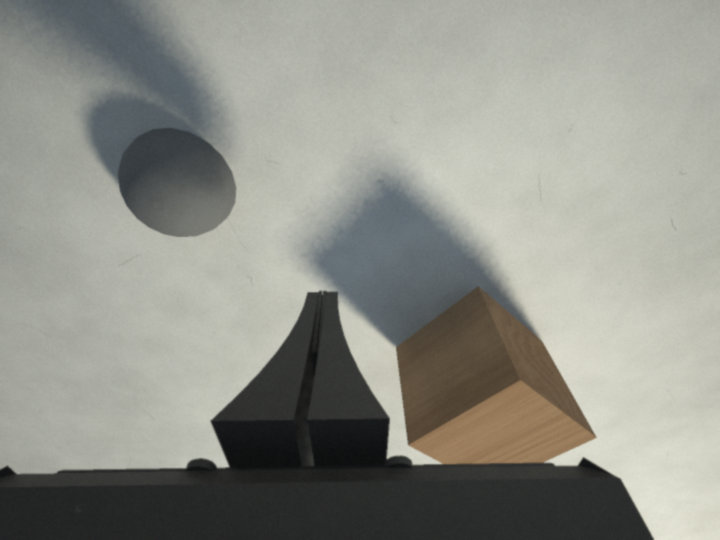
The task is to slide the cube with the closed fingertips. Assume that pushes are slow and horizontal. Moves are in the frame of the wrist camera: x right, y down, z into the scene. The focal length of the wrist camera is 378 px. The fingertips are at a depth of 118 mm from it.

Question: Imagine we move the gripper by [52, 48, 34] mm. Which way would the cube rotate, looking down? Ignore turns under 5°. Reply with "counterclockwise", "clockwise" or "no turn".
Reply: counterclockwise

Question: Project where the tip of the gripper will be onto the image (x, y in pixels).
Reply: [460, 422]

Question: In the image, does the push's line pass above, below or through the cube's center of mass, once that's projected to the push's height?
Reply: Below it
